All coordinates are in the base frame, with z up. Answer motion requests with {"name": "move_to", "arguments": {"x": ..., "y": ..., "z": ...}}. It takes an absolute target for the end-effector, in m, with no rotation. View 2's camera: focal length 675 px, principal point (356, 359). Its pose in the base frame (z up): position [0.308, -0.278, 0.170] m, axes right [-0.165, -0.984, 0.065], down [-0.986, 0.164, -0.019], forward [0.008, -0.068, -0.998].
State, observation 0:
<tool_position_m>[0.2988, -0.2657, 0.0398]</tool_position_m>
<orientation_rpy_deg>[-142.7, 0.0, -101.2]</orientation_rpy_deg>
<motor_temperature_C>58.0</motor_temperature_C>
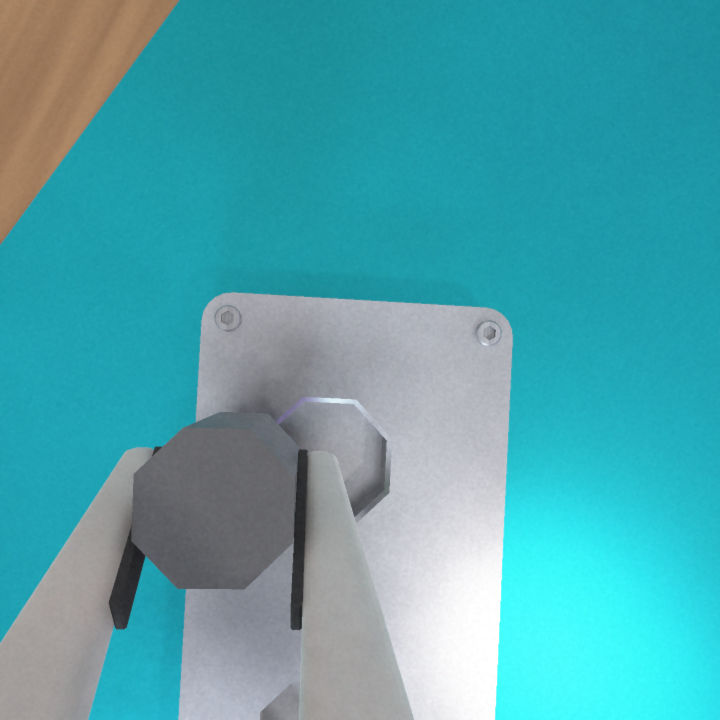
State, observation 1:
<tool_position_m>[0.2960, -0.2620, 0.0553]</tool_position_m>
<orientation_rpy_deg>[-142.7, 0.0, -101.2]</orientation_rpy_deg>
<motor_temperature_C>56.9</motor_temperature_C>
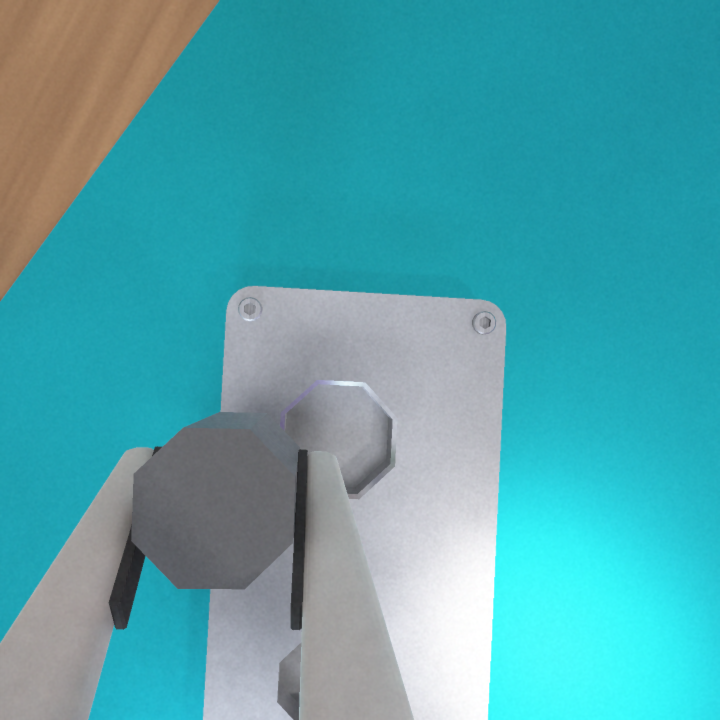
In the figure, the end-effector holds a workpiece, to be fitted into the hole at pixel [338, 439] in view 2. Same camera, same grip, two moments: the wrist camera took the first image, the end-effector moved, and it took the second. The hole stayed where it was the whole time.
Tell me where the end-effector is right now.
[0.2960, -0.2620, 0.0553]

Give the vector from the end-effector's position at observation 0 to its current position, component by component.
[-0.0028, 0.0037, 0.0155]
